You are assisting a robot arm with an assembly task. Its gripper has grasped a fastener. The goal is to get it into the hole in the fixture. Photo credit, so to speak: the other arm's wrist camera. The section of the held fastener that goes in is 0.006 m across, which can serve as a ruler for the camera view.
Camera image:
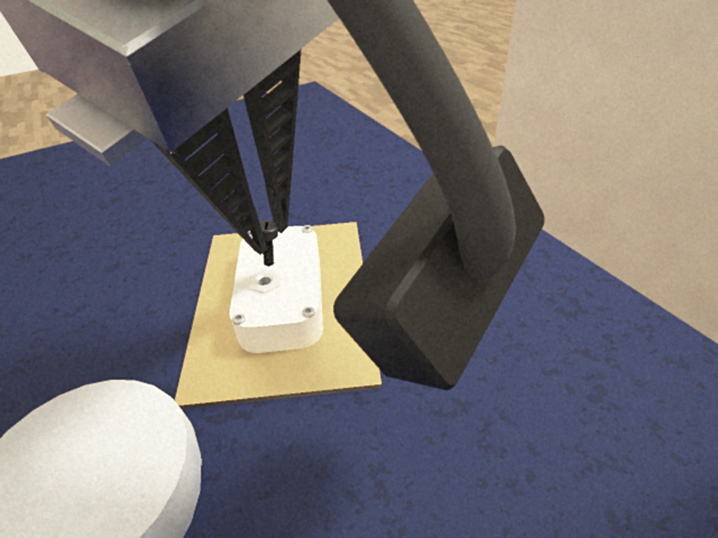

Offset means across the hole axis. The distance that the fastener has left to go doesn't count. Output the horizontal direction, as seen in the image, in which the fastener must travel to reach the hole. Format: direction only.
left
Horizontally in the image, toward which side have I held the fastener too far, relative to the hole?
The right.
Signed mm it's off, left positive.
-4.2 mm
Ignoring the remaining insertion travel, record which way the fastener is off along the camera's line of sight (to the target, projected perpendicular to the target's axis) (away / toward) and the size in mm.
Toward, 2.1 mm
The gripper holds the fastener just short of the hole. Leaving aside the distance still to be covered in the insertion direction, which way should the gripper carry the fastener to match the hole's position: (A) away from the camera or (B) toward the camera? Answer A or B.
A
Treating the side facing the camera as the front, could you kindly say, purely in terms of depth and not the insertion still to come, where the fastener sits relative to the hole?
In front of it
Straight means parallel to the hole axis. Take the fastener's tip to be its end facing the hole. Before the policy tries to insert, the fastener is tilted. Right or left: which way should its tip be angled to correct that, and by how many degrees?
Right, 7 degrees
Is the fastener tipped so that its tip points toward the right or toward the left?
Its tip points toward the left.
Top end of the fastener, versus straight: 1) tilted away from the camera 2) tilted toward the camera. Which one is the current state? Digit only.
1
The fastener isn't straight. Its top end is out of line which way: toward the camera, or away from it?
away
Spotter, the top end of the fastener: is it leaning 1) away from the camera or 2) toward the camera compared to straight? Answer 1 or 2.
1
